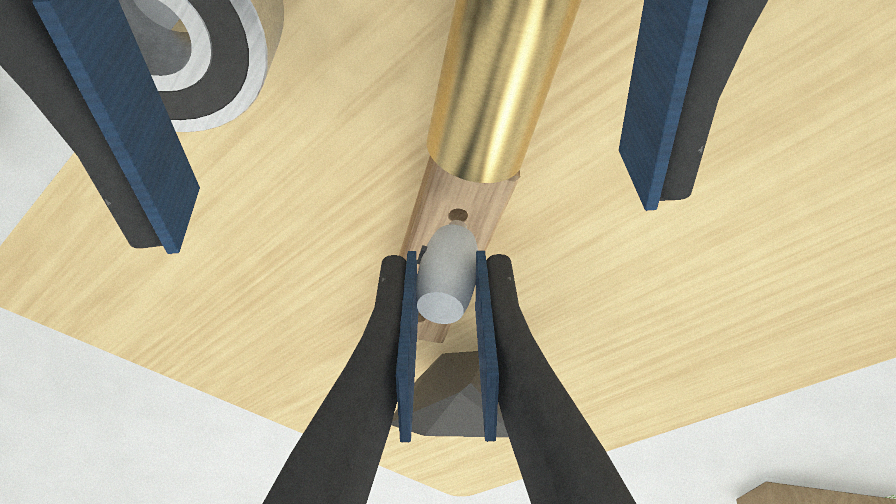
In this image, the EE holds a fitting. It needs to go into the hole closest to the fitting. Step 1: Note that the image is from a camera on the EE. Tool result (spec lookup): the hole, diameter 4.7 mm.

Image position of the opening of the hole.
x=458, y=216
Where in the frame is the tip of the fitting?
x=457, y=227
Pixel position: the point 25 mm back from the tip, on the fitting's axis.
x=440, y=307
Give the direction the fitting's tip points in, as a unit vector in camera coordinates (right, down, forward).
[0.15, -0.68, 0.72]
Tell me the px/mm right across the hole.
4.2
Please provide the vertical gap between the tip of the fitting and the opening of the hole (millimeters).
6.5 mm
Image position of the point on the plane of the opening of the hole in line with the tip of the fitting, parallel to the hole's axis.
x=457, y=207
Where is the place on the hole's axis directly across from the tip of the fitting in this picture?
x=457, y=235
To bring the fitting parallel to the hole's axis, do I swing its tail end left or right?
Right
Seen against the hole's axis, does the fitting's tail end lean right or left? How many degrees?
Left, 8 degrees
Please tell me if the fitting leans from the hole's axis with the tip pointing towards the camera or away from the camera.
Away
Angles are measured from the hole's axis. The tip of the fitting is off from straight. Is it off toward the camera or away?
away
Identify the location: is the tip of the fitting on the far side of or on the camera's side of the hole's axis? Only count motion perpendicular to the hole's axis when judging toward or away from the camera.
Camera's side
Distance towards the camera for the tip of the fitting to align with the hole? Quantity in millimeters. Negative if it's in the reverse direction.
-2.9
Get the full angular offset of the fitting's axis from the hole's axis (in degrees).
9 degrees
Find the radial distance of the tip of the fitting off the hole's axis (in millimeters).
2.9 mm
